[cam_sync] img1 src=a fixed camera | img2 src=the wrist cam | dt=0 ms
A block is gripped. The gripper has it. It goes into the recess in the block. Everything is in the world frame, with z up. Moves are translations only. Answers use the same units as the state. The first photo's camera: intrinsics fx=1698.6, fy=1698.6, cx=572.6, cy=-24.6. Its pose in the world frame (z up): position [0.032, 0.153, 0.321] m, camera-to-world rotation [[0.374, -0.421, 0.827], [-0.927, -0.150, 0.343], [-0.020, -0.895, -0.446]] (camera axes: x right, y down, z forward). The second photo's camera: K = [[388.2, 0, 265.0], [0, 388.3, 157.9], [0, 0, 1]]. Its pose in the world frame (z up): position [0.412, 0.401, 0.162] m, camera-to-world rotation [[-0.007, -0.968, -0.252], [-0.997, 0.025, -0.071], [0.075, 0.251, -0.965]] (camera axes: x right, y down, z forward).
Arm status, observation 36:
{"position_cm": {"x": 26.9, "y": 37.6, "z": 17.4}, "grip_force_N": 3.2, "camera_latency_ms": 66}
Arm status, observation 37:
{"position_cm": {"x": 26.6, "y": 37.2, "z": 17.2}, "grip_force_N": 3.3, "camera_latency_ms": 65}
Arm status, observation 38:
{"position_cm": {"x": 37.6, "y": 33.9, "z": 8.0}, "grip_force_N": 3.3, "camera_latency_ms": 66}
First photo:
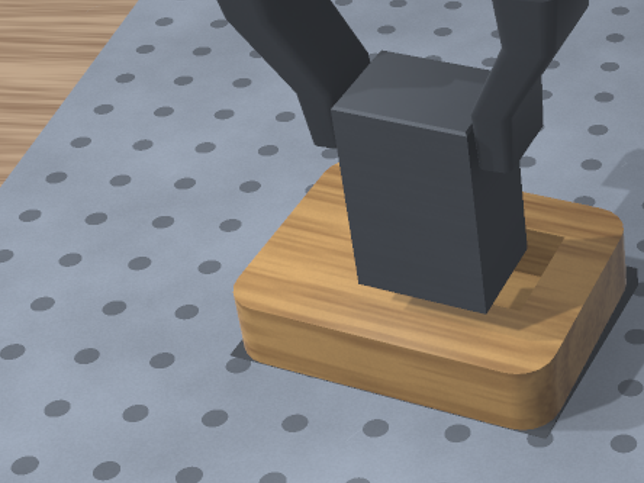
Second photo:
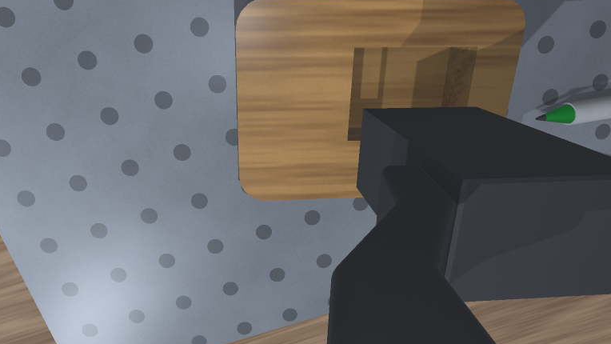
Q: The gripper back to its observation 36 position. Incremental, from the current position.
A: {"x": -10.7, "y": 3.7, "z": 9.4}

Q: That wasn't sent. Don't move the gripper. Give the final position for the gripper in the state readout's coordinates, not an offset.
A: {"x": 37.6, "y": 33.9, "z": 8.0}

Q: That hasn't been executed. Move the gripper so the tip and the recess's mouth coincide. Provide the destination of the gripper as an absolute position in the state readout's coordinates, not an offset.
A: {"x": 39.3, "y": 33.8, "z": 7.2}
